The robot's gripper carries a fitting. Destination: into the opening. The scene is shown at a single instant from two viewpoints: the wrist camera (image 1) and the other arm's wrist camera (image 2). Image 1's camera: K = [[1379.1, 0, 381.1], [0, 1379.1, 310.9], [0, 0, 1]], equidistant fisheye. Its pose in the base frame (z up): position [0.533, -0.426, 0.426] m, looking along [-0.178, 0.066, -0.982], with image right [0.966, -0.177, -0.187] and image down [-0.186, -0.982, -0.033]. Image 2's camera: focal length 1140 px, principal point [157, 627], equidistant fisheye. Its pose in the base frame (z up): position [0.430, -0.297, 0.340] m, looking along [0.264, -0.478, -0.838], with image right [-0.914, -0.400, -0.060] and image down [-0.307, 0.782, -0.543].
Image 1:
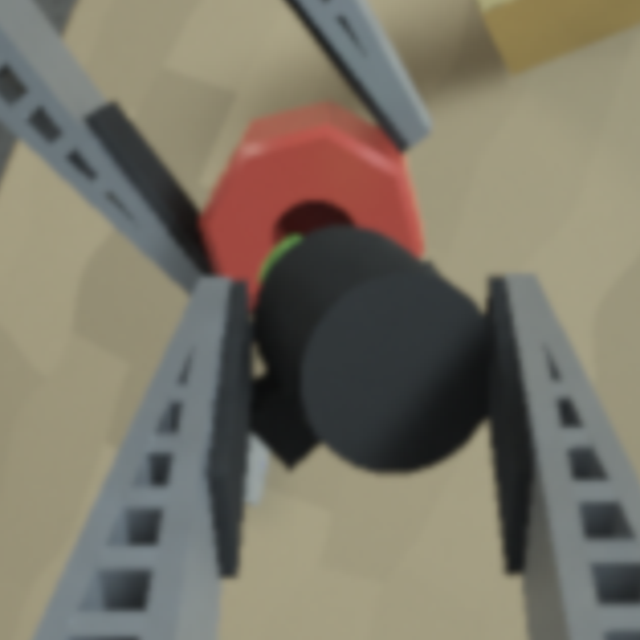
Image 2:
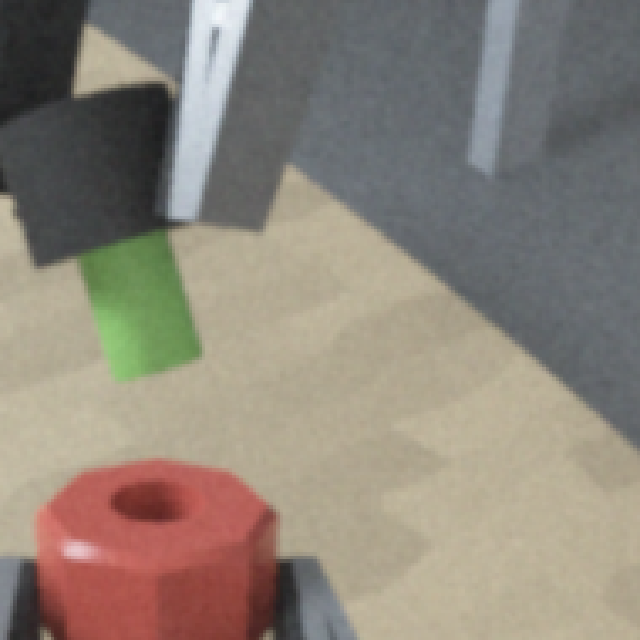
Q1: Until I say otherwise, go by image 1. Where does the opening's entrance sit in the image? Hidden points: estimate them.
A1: [315, 242]

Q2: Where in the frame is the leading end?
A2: [300, 277]

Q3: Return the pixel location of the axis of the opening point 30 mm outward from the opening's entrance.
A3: [308, 303]

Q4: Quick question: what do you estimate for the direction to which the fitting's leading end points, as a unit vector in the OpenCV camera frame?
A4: [-0.38, -0.34, 0.86]

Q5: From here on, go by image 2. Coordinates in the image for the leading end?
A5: [159, 368]

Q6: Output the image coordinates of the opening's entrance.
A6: [157, 501]

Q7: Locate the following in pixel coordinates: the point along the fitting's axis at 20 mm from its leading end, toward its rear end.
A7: [120, 238]

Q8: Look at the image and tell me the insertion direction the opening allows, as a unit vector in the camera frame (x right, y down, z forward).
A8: [0.00, 0.84, 0.54]

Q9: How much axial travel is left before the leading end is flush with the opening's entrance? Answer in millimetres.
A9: 22.7 mm

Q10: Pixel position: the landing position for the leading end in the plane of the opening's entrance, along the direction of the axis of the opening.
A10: [159, 507]

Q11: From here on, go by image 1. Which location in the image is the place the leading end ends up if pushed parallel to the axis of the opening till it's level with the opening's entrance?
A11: [306, 234]

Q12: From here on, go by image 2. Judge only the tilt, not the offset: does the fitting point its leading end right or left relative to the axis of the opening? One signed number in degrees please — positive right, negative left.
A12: 16.4

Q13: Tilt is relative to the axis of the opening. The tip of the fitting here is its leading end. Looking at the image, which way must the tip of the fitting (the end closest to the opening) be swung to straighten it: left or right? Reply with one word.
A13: left

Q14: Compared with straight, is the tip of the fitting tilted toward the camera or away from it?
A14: The tip is tilted 14.2° toward the camera.

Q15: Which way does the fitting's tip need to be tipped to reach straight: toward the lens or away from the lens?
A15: Away from the lens, by 14.2°.

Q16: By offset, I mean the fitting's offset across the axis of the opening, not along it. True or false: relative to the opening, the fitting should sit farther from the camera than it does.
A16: True

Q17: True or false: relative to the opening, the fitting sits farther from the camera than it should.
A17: False
